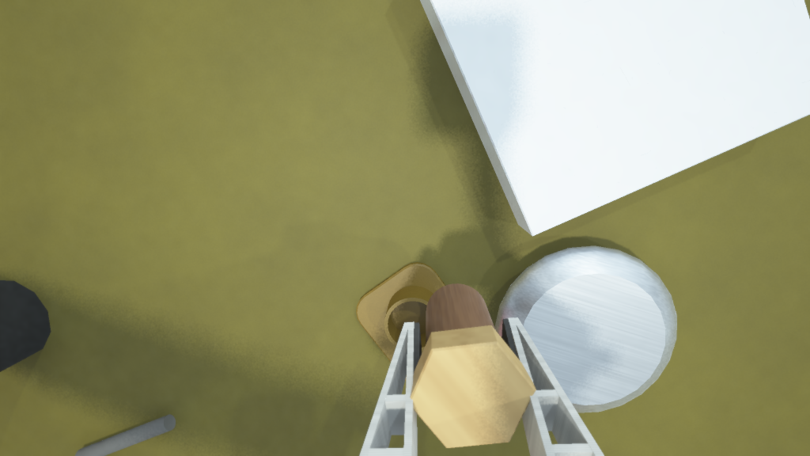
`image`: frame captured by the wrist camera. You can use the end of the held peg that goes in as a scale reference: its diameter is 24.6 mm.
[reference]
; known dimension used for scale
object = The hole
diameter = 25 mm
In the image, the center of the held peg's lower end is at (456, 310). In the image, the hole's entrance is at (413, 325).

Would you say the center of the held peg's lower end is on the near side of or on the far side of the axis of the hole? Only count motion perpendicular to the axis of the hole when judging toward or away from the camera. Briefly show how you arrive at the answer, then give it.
Tip at (456, 310), hole at (413, 325)
Gap along the axis ≈ 28.2 mm
Pushed straight in, it lands at (452, 287)
Its miss has a component of 37.0 px to the near side
Scale that way ≈ 1.95 px/mm
Offset = 37.0 / 1.95 = 19.0 mm
So: Near side

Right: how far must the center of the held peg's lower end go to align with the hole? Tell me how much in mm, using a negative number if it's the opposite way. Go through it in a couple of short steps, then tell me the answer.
Tip at (456, 310), hole at (413, 325)
Gap along the axis ≈ 28.2 mm
Pushed straight in, it lands at (452, 287)
Its miss has a component of 40.0 px right
Scale that way ≈ 2.06 px/mm
Offset = 40.0 / 2.06 = 19.4 mm
So: -19.4

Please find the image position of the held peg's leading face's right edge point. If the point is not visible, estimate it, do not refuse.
(481, 310)

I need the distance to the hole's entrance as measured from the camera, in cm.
20.3 cm

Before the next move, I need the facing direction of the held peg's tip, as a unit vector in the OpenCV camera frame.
[0.05, -0.19, 0.98]

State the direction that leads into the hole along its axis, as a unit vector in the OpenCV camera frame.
[0.05, -0.19, 0.98]

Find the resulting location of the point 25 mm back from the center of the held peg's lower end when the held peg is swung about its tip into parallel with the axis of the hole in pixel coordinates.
(460, 338)

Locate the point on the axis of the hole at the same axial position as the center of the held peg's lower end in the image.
(410, 353)
